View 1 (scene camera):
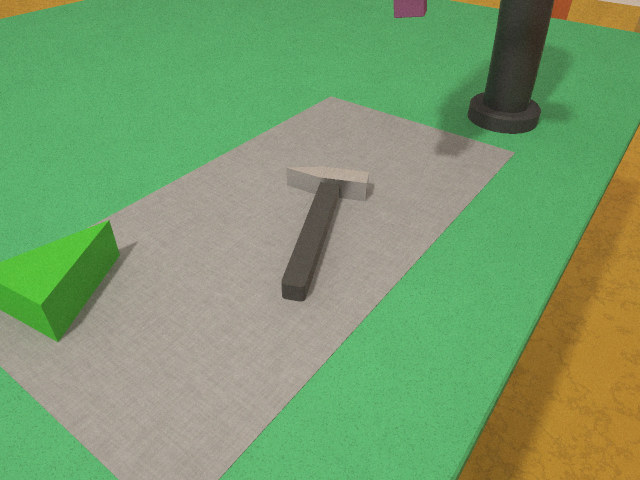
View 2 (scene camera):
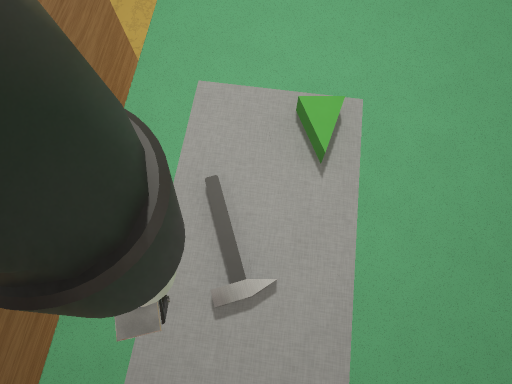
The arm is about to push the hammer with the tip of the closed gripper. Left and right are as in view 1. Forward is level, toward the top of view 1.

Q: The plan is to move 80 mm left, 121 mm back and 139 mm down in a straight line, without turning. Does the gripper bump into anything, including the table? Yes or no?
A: No
